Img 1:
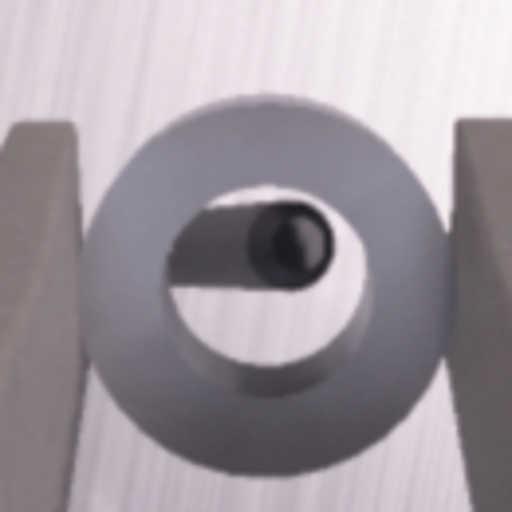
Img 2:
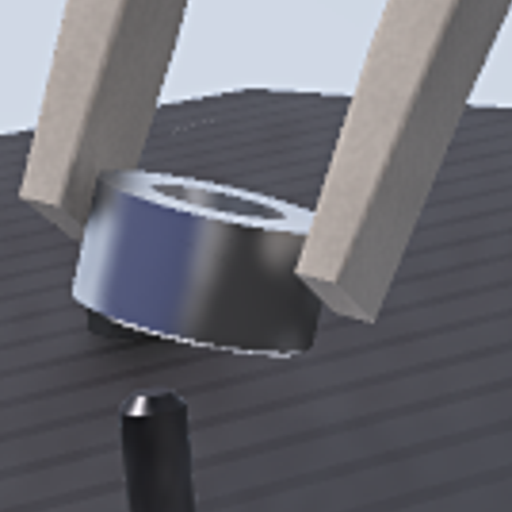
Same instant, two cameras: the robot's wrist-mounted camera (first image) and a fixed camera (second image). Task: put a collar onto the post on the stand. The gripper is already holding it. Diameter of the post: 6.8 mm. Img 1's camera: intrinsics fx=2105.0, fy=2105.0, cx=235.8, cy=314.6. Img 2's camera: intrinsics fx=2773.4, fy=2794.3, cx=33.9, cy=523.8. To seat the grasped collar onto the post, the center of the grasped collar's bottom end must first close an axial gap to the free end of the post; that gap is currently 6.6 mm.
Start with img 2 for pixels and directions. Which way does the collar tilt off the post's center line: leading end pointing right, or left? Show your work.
Leading end at (191,320)
10 mm back along its center line: (214,219)
If it were straight, that would be at (181,217)
The difference has a component of 32.7 px right
At about 10.47 px/mm, that's 32.7 / 10.47 = 3.1 mm
Its tail end leans asin(3.1 / 10) = 18° that way, so its leading end points left
Answer: Left
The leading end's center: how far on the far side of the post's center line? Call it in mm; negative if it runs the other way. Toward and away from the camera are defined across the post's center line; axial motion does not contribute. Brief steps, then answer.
Img 2: leading end at (191,320), post at (150,392)
Img 1: leading end at (266,268), post at (297,245)
Let g be the gap along the axis, d the offset away from img 2's camera, and s the offset to the right in img 2
s ≈ 4.6 mm
In img 2 it looks 6.4 mm out along the axis: 0.98 g + 0.22 d = 6.4
In img 1 it looks 1.5 mm across the axis (down is positive): 0.93 d + 0.37 s = 1.5
Solving: g = 6.6 mm, d = -0.2 mm
Answer: -0.2
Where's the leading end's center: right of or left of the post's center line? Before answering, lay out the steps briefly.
Leading end at (191,320), post at (150,392)
Gap along the axis ≈ 6.6 mm
Pushed straight on, it lands at (198,387)
Its miss has a component of 47.5 px right
Scale that way ≈ 10.28 px/mm
Offset = 47.5 / 10.28 = 4.6 mm
Answer: Right
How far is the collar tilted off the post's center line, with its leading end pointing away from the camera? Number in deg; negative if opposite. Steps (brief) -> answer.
If it were straight, the collar would be seen about 79° from end-on
It's seen about 80° from end-on
Its tail end leans 80 - 79 = 1° away from the camera, so its leading end points toward the camera
Answer: -1
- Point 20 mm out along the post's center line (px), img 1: (394,242)
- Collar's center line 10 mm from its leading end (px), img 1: (266,289)
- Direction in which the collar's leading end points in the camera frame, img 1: [0.01, -0.16, 0.99]
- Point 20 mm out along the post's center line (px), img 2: (130,187)
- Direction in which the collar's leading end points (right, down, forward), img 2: [-0.21, 0.94, 0.26]
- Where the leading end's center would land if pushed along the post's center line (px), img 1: (239,267)
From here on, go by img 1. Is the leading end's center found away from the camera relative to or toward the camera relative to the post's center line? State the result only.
Toward
